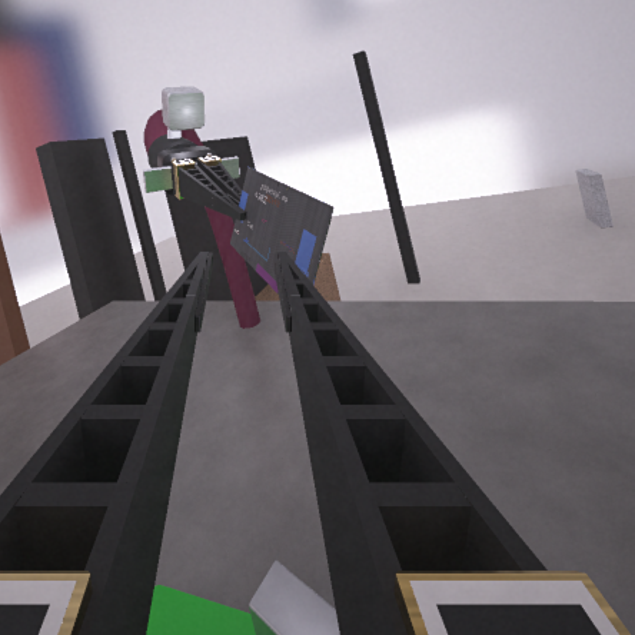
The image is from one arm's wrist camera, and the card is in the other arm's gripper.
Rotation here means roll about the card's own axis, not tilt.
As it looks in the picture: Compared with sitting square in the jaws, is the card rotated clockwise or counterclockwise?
Clockwise
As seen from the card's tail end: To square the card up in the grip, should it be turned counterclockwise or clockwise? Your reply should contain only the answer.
Clockwise
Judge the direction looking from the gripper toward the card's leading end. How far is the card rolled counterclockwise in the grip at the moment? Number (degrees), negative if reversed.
16.9
